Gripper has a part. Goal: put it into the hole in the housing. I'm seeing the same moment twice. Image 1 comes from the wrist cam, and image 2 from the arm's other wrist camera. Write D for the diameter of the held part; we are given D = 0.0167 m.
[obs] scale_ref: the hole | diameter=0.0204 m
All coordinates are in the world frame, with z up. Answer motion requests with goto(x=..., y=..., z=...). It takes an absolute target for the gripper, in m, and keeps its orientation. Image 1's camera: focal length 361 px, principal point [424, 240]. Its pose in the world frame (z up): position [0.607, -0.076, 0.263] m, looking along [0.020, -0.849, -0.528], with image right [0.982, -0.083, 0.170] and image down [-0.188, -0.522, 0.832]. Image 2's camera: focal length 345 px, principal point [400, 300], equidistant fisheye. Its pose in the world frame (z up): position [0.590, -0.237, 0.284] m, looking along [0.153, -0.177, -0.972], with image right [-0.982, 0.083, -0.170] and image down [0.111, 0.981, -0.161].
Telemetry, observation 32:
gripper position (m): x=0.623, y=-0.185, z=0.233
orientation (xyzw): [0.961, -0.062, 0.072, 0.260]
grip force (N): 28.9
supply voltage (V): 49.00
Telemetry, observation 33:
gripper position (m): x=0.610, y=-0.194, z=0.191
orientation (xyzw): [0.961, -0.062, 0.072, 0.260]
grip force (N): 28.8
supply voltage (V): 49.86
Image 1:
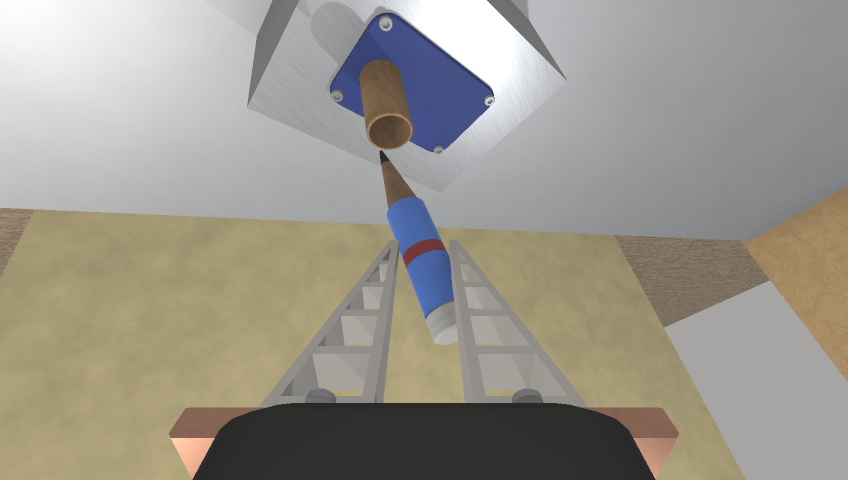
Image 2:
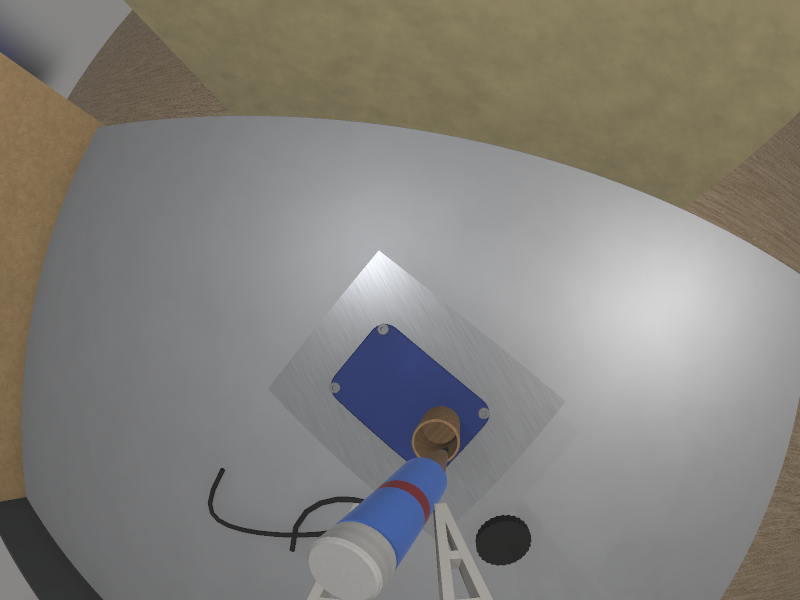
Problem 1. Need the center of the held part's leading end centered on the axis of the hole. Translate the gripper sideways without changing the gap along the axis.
goto(x=0.616, y=-0.194, z=0.191)
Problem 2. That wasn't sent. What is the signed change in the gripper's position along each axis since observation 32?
x=-0.013, y=-0.009, z=-0.042
